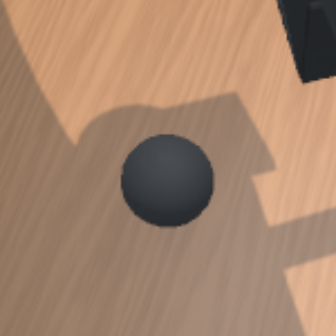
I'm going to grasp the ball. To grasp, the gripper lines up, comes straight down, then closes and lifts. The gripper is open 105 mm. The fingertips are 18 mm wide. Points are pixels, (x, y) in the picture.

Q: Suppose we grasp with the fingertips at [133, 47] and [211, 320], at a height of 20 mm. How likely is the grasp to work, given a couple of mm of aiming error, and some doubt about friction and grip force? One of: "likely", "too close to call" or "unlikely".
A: too close to call
